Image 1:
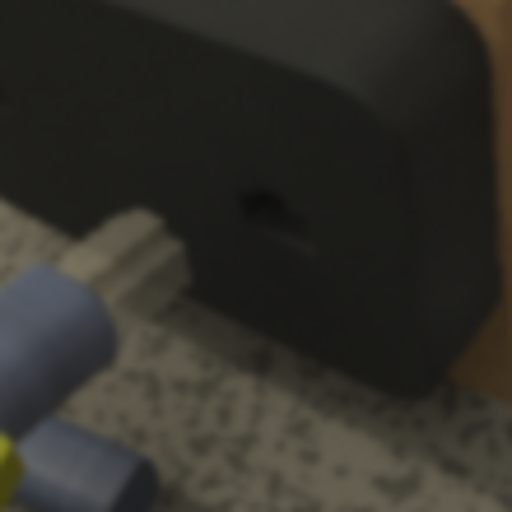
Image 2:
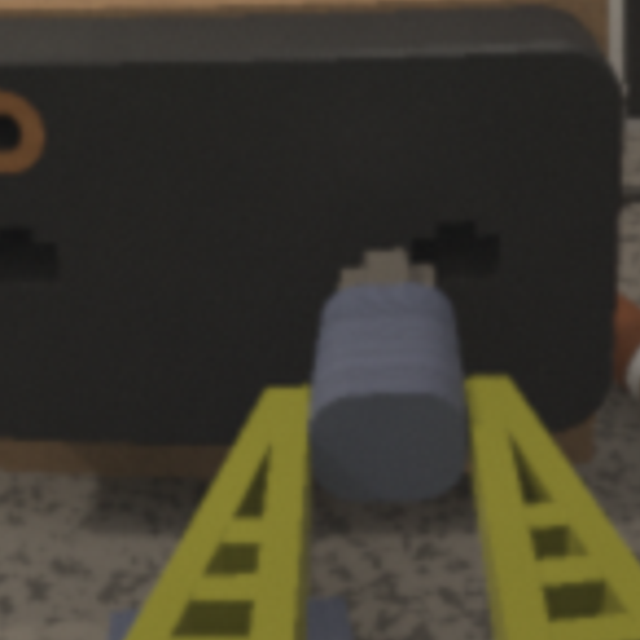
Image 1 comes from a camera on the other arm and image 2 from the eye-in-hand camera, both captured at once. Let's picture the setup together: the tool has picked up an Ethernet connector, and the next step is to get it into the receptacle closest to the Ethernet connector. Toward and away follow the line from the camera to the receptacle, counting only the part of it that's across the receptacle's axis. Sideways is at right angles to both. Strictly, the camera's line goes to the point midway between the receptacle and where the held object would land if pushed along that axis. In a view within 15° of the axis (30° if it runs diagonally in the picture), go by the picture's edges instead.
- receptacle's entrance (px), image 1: (275, 221)
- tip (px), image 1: (157, 246)
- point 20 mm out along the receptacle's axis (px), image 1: (182, 322)
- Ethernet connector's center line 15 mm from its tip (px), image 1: (77, 309)
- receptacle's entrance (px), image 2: (456, 259)
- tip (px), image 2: (388, 290)
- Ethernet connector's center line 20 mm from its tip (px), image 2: (388, 346)
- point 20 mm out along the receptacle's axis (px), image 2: (468, 329)
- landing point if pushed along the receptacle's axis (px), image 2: (385, 246)
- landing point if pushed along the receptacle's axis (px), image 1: (217, 185)
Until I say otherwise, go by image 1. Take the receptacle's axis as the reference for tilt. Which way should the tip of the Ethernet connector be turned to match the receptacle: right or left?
Left
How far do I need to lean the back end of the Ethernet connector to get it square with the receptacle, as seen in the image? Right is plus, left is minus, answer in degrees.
6°
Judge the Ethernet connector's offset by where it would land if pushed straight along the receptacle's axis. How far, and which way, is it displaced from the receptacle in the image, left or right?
9.2 mm left
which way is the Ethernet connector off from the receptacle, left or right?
left
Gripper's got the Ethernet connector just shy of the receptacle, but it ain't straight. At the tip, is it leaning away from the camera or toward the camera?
Away
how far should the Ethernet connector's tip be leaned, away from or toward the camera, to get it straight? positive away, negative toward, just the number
-6°
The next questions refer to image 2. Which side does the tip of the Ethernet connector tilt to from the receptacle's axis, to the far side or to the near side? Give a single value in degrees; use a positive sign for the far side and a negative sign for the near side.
9
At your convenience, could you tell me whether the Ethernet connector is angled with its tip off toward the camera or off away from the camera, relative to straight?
Away
